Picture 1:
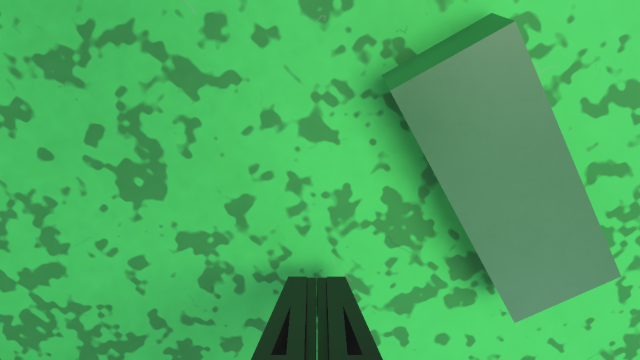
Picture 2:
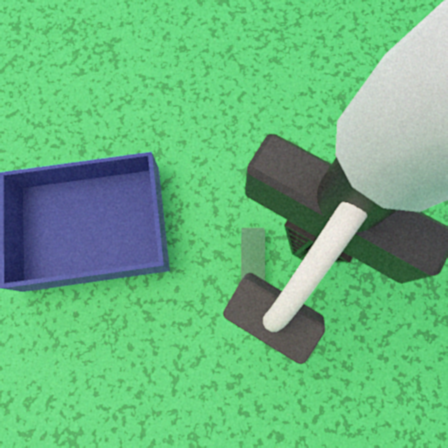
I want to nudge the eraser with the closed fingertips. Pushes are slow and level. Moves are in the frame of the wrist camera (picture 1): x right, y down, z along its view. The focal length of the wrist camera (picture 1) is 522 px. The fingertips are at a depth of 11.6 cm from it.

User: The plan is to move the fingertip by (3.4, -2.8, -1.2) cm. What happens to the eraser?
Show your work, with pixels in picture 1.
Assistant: The push goes from (316, 295) to (485, 170).
In picture 1, it goes mostly right.
The center of mass is at (503, 177). Projected to the push's height, it's at (506, 181).
The push's line passes above the center of mass.
Pushing right, above the center of mass, turns it clockwise.
Answer: It slides, and turns clockwise by about 25° (seen from above).
